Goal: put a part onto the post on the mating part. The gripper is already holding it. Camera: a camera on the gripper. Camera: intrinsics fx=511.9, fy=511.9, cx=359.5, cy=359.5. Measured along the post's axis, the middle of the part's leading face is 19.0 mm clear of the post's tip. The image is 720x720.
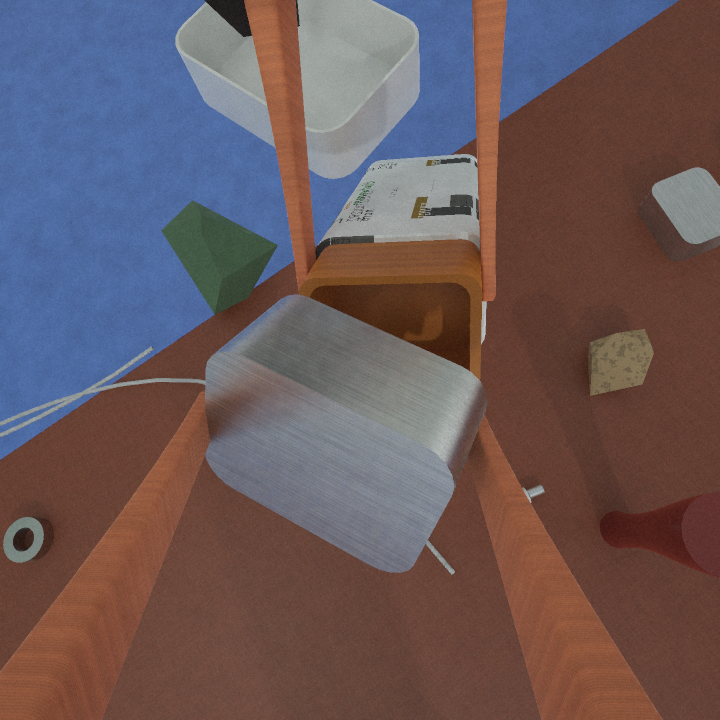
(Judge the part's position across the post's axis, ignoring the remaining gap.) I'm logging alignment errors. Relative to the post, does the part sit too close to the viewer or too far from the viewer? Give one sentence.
It sits too far from the viewer.

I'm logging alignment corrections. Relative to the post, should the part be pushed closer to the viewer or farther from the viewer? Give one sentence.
It should be pushed closer to the viewer.

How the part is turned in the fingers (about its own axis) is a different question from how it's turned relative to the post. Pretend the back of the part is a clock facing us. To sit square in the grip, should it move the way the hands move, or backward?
It should move backward, 9°.

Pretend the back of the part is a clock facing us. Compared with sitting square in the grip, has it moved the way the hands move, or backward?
It has moved the way the hands move, 9°.

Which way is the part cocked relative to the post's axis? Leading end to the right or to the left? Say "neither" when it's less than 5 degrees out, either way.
Right

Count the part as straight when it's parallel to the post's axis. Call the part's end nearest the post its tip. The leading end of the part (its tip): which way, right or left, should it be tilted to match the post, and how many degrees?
Left, 14°

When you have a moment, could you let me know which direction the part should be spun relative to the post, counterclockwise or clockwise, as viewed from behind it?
Counterclockwise

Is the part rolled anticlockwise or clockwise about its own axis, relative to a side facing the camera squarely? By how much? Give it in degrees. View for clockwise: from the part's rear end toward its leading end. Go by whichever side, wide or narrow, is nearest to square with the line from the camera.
Anticlockwise, 14 degrees

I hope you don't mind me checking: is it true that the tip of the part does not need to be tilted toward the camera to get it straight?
Yes

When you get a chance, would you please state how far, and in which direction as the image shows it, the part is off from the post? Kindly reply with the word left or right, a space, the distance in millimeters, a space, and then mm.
left 2.8 mm

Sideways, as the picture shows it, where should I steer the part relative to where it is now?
Further right
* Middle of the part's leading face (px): (363, 398)
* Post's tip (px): (390, 338)
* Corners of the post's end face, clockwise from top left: (294, 278), (482, 273), (479, 394), (316, 391)
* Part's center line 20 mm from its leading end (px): (322, 455)
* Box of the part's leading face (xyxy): [262, 282, 500, 500]
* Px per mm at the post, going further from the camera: 3.3
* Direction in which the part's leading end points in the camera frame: [0.42, -0.53, 0.74]
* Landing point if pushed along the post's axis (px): (375, 354)
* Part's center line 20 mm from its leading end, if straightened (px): (346, 459)
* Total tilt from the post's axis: 15 degrees
